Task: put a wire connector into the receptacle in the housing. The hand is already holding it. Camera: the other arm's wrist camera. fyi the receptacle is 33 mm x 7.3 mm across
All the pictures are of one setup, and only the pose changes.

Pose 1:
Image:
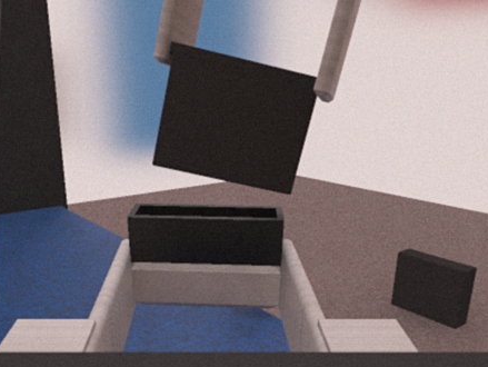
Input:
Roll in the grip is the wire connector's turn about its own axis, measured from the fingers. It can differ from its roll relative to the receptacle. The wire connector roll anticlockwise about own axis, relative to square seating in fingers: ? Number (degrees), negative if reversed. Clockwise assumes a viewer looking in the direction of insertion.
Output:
20
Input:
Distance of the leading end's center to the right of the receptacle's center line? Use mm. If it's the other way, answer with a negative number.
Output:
3.4
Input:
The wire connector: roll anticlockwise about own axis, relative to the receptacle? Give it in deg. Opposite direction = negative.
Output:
6
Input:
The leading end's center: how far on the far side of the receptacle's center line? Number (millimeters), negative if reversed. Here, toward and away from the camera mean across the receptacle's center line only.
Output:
2.0
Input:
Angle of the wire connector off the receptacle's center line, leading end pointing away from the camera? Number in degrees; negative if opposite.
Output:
-9
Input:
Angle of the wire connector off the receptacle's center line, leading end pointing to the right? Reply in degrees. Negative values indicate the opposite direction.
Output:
-12
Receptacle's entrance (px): [206, 211]
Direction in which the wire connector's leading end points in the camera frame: [-0.22, 0.93, 0.28]
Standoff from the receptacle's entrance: 7.4 mm

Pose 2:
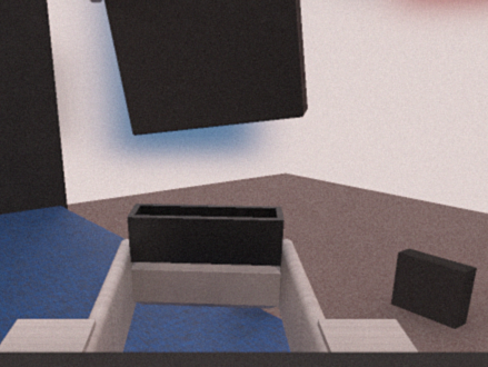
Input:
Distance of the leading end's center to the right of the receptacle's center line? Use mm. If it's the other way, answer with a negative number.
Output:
2.5
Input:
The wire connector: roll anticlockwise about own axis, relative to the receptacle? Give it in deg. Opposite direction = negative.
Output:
-12
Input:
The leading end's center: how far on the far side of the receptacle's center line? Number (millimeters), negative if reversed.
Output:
-16.6
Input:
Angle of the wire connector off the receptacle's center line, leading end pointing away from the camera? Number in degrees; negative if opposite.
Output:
0
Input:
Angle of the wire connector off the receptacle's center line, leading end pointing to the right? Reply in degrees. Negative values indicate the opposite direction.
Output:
9
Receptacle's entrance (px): [206, 211]
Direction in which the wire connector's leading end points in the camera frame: [0.15, 0.90, 0.42]
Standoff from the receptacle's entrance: 23.0 mm

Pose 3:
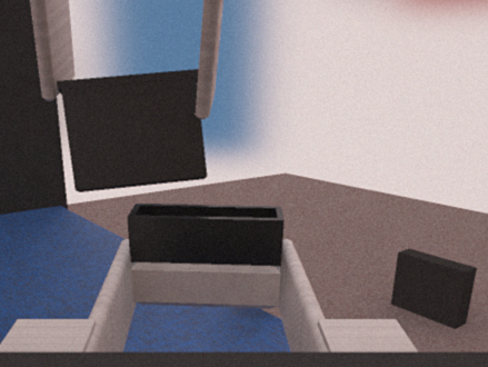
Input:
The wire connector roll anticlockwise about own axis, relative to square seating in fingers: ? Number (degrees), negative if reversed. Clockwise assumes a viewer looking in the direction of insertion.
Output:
8
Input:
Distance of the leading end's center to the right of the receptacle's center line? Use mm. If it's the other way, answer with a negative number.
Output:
-15.3
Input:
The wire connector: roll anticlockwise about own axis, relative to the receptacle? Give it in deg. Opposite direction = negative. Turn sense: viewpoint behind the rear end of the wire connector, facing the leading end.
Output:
11
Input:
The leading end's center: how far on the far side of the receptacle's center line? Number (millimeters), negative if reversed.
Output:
11.4
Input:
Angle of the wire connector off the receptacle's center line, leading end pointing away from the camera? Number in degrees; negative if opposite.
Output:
-19
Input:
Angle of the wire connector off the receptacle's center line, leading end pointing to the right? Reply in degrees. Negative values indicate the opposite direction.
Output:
5
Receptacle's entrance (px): [206, 211]
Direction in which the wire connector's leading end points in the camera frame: [0.11, 0.99, 0.12]
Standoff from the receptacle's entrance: 3.4 mm

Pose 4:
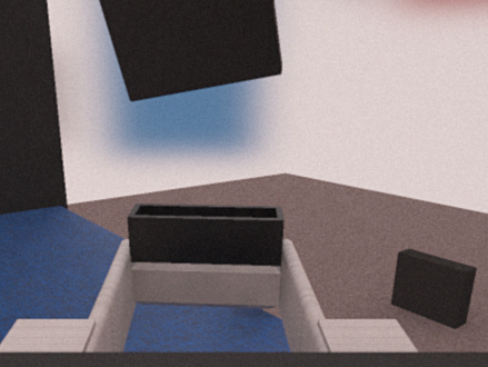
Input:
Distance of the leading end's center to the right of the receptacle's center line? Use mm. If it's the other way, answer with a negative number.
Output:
-0.1
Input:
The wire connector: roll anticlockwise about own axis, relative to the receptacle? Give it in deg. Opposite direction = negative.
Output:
-5
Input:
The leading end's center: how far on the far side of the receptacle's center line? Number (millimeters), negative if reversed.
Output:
-0.2
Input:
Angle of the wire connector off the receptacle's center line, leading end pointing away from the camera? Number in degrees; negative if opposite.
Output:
11
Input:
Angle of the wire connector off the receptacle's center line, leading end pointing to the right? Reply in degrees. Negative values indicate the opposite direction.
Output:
12
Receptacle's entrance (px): [206, 211]
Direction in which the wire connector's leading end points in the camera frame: [0.21, 0.79, 0.57]
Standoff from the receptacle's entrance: 28.4 mm

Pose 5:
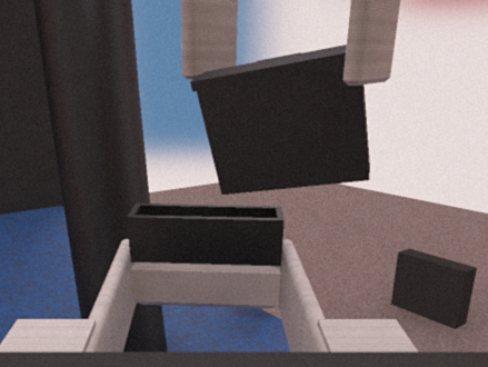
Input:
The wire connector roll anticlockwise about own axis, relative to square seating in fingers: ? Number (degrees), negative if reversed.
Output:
20
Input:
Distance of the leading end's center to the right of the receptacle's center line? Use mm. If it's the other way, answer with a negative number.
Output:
19.8
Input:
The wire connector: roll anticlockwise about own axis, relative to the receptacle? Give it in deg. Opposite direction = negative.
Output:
-13
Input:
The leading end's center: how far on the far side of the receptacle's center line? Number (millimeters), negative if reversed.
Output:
-1.5
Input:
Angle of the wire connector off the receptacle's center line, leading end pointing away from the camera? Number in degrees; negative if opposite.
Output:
8
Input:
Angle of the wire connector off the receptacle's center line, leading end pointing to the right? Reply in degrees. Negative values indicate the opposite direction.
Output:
13
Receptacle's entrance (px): [206, 211]
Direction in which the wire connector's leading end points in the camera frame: [0.23, 0.82, 0.52]
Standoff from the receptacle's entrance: 8.0 mm

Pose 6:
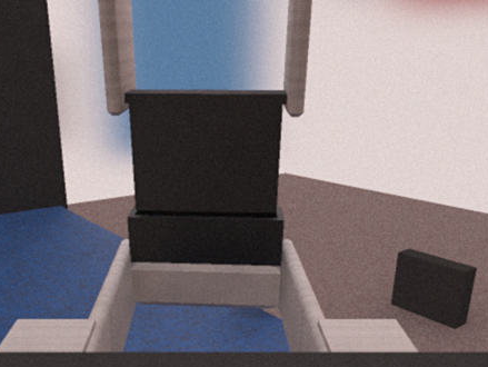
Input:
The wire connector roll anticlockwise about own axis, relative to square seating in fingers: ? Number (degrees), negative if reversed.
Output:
0
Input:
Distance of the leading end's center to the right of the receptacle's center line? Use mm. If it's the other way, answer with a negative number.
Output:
0.0
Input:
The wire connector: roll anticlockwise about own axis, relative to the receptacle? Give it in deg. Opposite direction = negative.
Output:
0
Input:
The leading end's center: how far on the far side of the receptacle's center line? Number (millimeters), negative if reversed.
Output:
0.0
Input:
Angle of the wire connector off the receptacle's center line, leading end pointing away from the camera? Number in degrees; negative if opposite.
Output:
0
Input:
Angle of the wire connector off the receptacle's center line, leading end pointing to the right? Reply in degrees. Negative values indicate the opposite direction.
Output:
0
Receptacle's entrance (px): [206, 211]
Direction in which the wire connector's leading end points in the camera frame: [0.00, 0.90, 0.43]
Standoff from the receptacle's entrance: 0.9 mm

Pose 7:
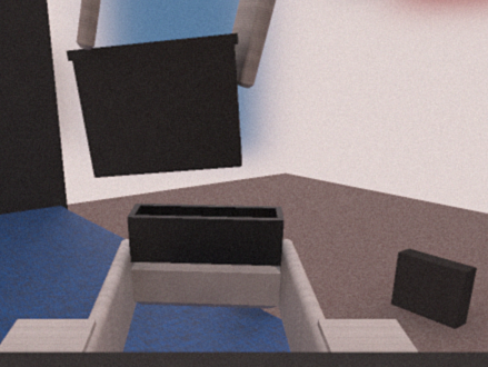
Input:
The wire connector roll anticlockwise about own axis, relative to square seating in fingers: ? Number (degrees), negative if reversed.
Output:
-16
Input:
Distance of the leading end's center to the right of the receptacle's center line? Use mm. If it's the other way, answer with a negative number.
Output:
-8.3
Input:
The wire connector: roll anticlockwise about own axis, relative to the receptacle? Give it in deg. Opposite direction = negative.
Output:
0
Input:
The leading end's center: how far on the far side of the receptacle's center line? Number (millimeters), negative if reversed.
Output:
-2.5
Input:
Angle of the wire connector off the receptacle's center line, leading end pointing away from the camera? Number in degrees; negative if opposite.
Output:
-1
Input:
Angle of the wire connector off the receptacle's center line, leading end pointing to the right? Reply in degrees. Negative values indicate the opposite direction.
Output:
5
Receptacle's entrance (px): [206, 211]
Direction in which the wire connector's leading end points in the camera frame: [0.09, 0.91, 0.41]
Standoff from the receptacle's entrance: 10.9 mm
